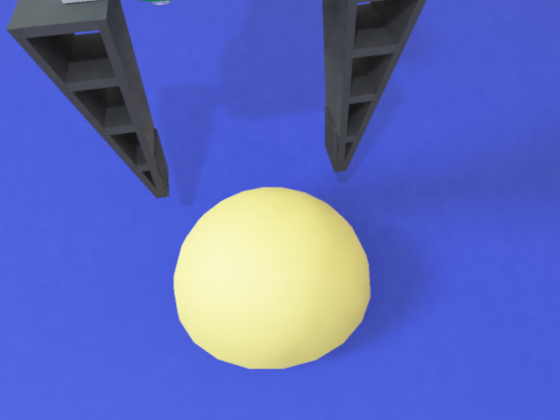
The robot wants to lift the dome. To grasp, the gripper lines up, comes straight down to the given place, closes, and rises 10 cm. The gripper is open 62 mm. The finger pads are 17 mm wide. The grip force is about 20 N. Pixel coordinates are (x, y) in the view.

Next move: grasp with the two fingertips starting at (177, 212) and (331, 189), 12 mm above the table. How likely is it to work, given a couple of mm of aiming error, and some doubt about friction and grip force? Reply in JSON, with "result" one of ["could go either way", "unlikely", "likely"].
{"result": "unlikely"}
